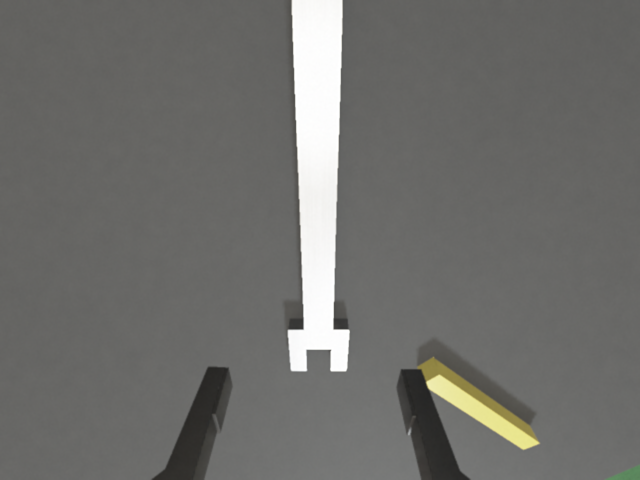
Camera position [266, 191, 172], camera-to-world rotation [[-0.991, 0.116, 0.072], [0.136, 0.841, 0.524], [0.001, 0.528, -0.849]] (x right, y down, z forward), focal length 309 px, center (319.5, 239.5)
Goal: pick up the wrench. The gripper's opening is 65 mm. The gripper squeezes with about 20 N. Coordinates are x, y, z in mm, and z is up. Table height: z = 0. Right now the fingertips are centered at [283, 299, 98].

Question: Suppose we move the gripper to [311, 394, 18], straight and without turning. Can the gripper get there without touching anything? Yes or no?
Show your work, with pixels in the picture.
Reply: Path of the gripper's tip: [314, 377] to [298, 361]
Height above the table: 98 mm to 18 mm
Nothing is in the way.
Answer: Yes
